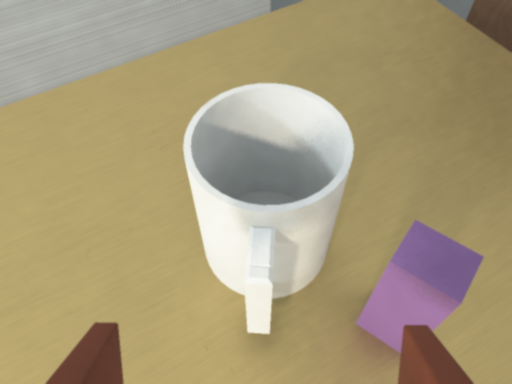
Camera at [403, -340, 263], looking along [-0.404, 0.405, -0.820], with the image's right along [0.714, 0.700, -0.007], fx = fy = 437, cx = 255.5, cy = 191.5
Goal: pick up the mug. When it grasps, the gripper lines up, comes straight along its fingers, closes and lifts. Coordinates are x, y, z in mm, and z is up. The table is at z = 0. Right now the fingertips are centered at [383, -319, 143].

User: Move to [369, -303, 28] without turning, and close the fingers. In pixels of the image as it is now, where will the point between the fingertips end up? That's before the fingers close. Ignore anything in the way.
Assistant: [262, 374]

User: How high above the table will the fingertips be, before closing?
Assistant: 28 mm

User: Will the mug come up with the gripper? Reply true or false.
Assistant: false
